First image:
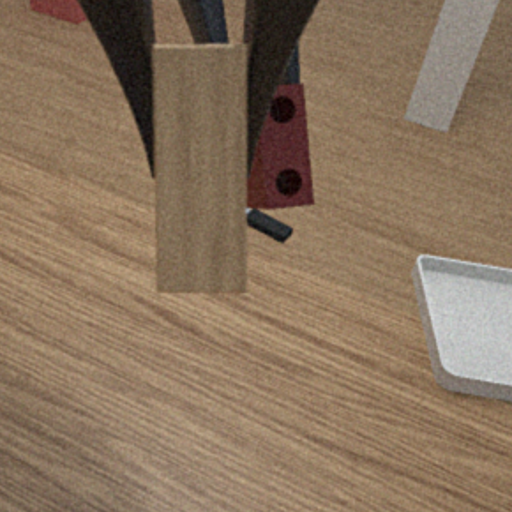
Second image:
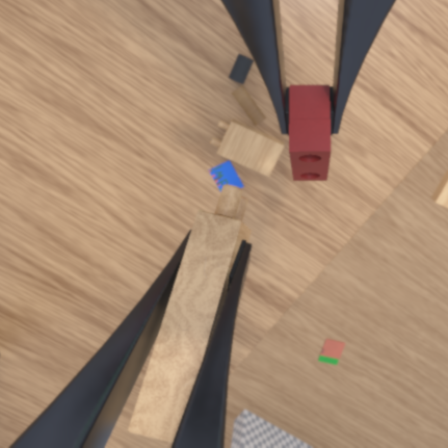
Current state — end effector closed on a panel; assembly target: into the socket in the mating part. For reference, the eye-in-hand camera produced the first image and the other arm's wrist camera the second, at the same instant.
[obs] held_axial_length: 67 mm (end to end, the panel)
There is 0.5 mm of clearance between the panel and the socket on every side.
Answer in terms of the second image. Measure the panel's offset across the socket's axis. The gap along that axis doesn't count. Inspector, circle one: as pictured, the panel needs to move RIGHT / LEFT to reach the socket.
Right
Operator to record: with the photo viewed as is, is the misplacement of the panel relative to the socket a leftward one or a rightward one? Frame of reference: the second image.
Leftward
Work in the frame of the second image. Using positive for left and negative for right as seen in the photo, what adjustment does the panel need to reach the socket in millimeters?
-25 mm
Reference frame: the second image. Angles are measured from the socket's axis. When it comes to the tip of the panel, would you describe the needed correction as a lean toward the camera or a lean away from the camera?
Away
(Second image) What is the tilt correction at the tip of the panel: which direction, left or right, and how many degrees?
Left, 13°
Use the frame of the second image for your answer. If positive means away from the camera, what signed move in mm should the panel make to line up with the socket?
-3 mm
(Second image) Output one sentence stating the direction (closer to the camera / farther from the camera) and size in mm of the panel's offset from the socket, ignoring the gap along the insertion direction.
The panel is 3 mm farther from the camera.
